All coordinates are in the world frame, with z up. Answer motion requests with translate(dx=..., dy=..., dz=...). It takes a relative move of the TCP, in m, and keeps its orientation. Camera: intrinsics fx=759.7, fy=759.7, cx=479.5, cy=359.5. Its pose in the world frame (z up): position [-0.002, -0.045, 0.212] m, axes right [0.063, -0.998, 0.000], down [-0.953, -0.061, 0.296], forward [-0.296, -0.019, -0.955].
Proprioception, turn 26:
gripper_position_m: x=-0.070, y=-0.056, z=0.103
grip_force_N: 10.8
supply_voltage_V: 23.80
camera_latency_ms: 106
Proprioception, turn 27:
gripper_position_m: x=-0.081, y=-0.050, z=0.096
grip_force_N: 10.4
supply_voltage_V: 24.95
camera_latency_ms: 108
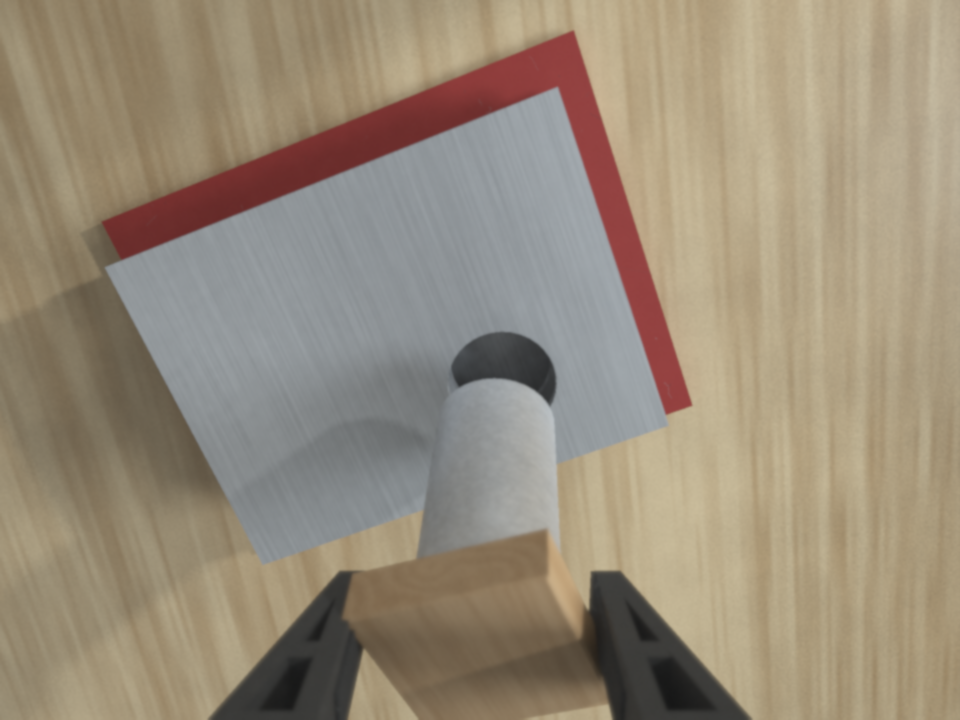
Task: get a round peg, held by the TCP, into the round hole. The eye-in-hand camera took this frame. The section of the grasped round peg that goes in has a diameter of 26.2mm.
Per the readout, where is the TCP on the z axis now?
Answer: 0.096 m

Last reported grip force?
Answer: 10.4 N
